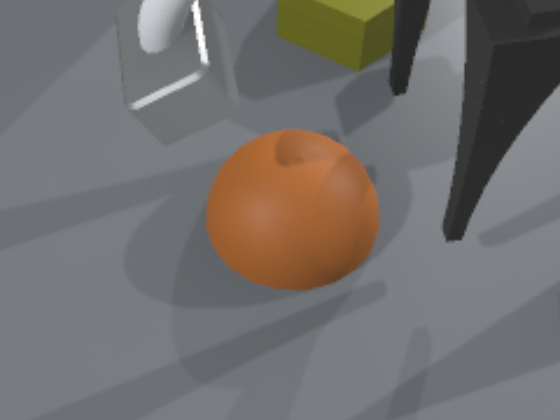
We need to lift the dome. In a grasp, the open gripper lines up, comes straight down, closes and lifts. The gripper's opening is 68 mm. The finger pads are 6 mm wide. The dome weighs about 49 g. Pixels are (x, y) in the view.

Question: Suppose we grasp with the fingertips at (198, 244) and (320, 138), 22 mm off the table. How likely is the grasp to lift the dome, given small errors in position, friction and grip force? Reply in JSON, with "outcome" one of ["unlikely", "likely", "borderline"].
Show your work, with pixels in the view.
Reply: Way in: a finger hits the dome at (326, 138).
Answer: {"outcome": "unlikely"}
